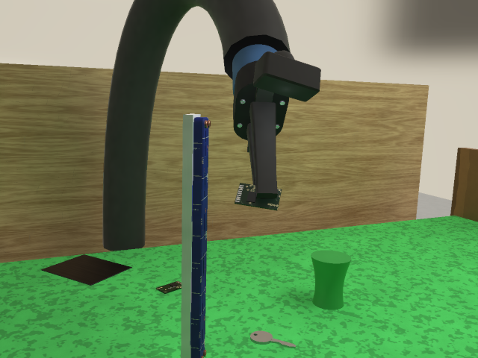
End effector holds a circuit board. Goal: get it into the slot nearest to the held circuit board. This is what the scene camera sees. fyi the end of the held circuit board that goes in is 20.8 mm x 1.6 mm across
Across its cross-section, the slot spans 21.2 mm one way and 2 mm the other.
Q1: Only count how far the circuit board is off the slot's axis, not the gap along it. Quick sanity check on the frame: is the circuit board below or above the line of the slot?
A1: Below
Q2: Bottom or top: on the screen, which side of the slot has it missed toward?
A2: bottom
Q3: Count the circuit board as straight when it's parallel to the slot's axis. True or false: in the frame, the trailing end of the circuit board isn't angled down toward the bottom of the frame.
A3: False
